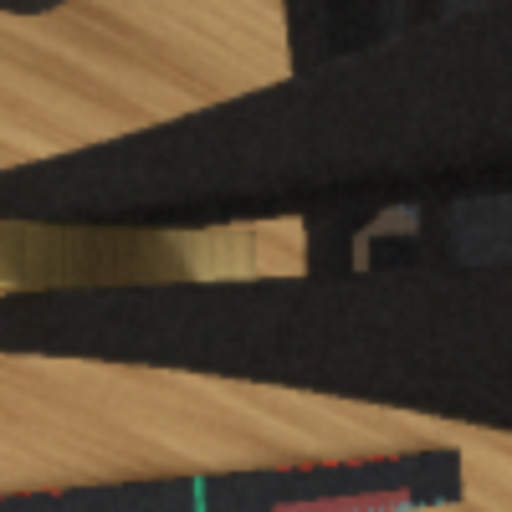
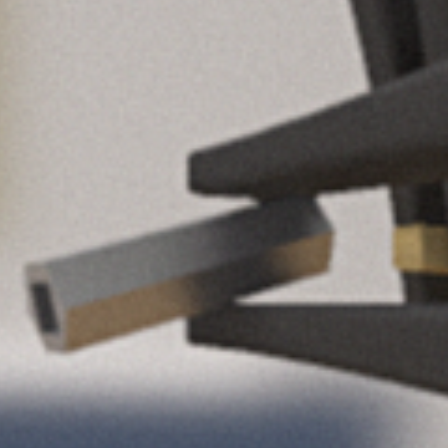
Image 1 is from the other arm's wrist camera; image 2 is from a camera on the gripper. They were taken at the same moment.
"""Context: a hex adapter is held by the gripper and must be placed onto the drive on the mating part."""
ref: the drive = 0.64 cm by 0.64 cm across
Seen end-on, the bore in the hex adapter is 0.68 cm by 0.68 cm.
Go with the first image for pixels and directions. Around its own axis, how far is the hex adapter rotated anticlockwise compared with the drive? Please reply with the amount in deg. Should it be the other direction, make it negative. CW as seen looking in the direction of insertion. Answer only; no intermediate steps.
0
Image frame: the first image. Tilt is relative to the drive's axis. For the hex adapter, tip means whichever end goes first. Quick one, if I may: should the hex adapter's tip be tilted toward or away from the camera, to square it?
Away
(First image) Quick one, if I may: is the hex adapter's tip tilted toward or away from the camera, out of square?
Toward
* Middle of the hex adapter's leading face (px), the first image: (392, 264)
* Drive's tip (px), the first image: (240, 263)
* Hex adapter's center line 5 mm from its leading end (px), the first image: (417, 267)
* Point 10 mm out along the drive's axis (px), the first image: (317, 265)
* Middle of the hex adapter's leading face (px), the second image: (308, 232)
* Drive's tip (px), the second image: (406, 248)
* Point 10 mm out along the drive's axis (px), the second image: (357, 244)
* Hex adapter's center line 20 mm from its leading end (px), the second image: (190, 266)
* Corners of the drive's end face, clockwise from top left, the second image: (392, 228), (420, 225), (421, 268), (392, 269)
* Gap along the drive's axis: 19.4 mm
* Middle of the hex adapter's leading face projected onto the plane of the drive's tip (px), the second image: (407, 239)
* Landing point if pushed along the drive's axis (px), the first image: (246, 259)
